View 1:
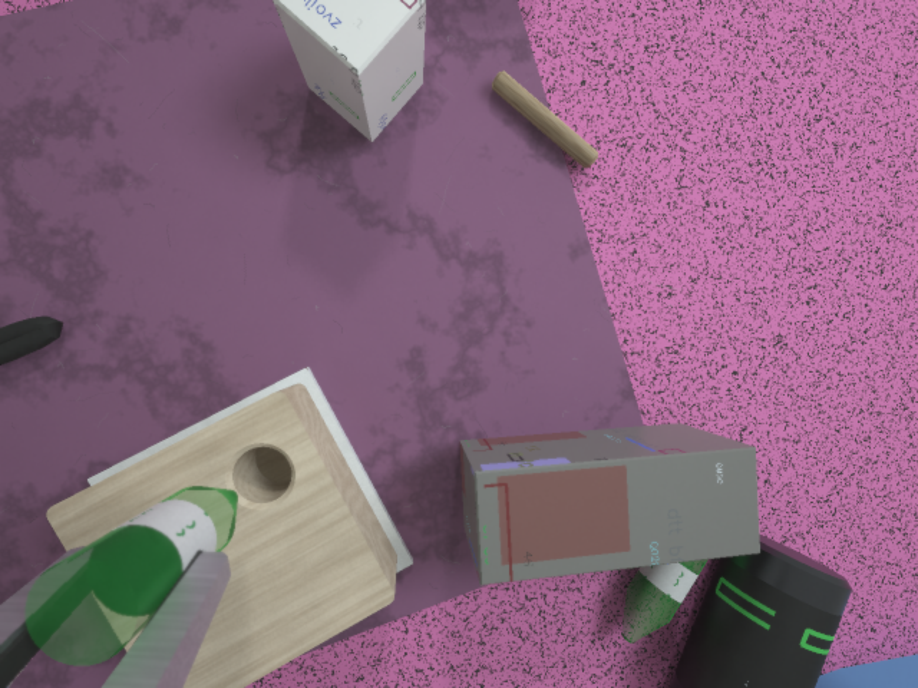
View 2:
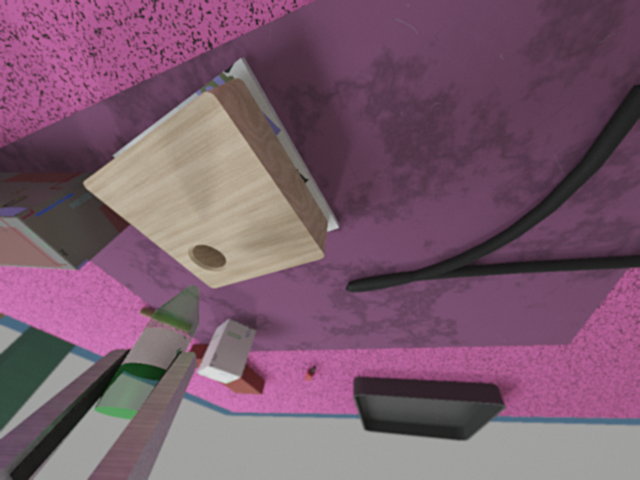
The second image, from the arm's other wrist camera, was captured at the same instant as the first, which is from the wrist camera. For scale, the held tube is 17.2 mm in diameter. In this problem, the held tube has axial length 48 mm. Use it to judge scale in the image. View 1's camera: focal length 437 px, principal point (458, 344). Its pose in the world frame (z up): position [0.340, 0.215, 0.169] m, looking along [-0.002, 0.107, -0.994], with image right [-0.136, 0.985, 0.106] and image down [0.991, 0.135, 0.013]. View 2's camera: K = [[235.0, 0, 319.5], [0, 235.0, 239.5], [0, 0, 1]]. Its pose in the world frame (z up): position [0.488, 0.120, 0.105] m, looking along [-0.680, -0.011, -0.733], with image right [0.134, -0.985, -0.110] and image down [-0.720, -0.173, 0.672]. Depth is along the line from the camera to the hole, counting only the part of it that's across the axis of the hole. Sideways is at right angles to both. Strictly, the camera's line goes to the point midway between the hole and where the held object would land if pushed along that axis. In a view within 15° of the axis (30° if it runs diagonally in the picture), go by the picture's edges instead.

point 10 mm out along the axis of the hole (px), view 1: (248, 487)
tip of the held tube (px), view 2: (194, 287)
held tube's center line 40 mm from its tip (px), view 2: (141, 384)
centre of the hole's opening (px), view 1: (260, 476)
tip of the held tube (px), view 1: (230, 497)
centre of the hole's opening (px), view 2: (208, 258)
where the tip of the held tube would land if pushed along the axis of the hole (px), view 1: (254, 476)
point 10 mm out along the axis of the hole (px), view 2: (198, 273)
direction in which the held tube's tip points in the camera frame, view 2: [0.04, -0.67, 0.74]
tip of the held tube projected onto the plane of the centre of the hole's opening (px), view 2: (211, 259)

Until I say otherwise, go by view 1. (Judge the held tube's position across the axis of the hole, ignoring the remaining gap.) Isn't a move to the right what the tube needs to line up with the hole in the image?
Yes

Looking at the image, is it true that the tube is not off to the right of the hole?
Yes
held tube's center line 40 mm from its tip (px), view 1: (120, 582)
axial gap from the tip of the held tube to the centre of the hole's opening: 18.3 mm
